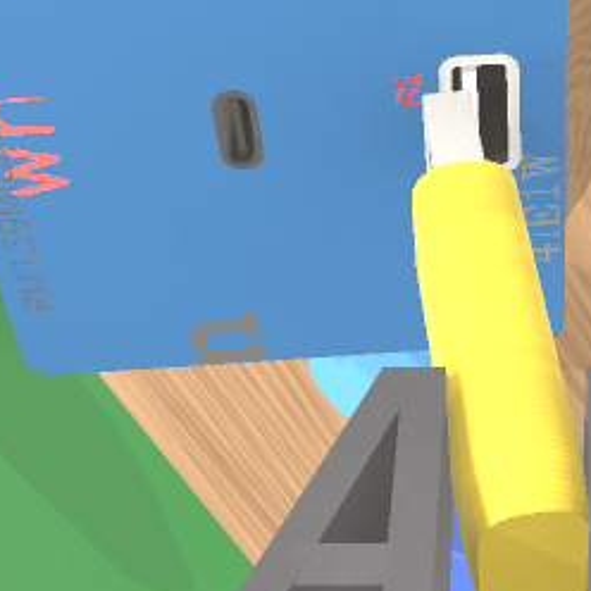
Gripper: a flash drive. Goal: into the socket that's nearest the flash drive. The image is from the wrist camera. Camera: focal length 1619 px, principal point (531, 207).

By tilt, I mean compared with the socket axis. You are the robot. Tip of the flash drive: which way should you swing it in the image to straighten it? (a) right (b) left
a
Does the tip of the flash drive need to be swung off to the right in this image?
Yes.
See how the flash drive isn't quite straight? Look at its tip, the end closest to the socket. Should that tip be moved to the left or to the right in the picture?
Right
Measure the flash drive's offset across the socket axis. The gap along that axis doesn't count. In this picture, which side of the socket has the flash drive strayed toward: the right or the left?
It has strayed toward the left.
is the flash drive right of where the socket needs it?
no
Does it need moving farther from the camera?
No.
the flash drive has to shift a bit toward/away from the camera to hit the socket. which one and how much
toward, 1 mm
